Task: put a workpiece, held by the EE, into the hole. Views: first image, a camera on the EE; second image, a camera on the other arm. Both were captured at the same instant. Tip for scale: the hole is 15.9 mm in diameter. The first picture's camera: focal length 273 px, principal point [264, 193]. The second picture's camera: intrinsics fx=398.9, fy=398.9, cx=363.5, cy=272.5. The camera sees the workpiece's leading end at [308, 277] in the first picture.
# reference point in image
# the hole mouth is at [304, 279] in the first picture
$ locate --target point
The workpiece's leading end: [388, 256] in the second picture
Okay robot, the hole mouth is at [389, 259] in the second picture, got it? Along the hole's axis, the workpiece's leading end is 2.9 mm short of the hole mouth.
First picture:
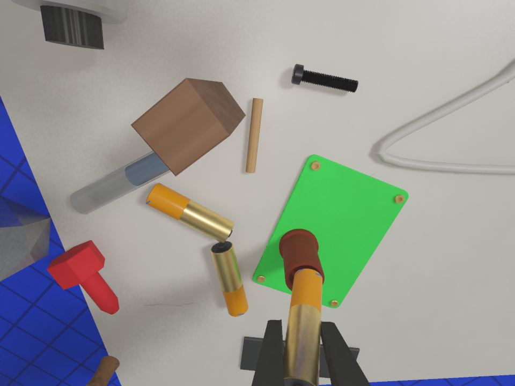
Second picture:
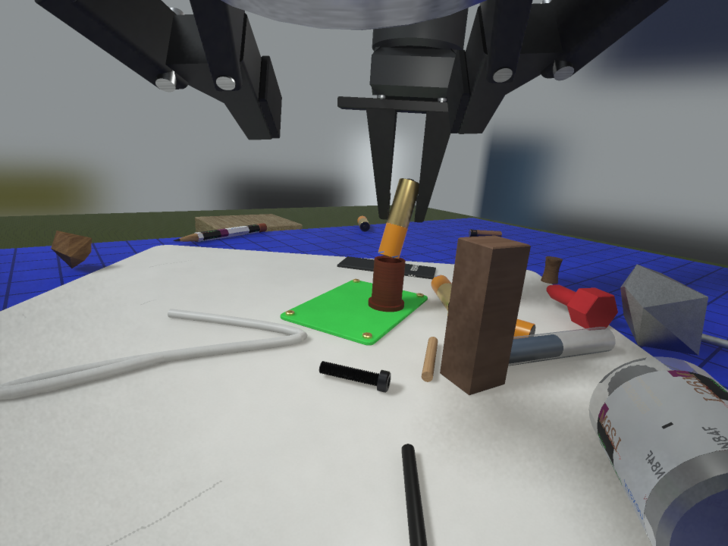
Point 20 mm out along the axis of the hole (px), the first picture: [310, 307]
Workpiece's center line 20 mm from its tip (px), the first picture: [305, 313]
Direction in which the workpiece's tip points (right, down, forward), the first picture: [0.20, -0.54, 0.82]
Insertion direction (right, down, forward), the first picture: [0.01, -0.36, 0.93]
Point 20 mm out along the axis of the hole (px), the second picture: [392, 229]
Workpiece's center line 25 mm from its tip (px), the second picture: [399, 219]
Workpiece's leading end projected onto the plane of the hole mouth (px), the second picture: [387, 260]
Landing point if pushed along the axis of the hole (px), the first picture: [307, 274]
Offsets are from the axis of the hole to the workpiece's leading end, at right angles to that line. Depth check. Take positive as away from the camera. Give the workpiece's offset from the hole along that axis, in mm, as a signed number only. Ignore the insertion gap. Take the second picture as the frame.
-3.1
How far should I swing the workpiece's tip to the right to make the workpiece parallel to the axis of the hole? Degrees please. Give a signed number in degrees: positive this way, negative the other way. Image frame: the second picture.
+11
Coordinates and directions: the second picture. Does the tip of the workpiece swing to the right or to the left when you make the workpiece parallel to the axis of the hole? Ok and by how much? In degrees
11° right
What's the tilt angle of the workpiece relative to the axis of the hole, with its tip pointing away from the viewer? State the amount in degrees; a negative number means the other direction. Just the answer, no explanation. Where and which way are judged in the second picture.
-12
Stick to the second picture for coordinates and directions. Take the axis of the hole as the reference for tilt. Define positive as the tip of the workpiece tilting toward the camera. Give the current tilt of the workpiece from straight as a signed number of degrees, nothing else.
12
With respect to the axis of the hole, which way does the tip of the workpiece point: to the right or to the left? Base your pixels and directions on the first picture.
Right
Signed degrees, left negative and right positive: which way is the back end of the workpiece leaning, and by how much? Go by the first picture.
-14°
